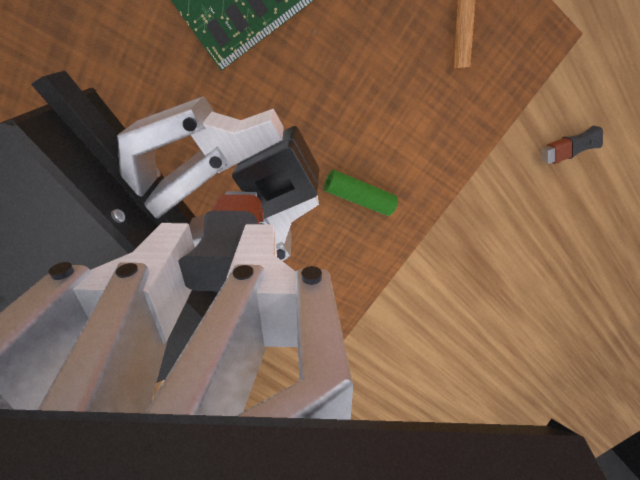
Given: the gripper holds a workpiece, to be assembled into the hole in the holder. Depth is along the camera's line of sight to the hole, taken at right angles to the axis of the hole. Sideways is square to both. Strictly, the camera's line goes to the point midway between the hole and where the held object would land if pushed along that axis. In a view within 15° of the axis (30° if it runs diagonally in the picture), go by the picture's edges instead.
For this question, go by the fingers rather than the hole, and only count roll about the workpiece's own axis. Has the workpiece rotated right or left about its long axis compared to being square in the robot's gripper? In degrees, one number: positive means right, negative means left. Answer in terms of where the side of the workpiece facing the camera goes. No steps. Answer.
0
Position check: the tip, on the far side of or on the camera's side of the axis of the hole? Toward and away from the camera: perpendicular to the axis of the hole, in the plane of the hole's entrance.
far side
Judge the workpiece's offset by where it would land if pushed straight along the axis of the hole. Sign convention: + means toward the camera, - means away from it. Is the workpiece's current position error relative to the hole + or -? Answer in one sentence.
The error is -.
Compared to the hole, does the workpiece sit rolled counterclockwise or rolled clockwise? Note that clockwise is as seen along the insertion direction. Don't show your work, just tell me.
clockwise
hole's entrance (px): (274, 185)
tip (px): (243, 200)
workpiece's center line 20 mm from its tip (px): (230, 230)
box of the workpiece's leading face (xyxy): [227, 191, 258, 209]
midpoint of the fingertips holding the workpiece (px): (221, 249)
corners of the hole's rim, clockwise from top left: (254, 182), (283, 168), (295, 188), (266, 201)
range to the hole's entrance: 13.3 cm
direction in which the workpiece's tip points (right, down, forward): [0.03, -0.56, 0.83]
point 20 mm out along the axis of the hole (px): (266, 214)
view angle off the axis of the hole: 28°
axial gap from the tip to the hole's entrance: 0.002 m
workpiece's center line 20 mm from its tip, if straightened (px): (230, 231)
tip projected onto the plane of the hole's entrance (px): (244, 198)
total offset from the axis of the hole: 0.013 m
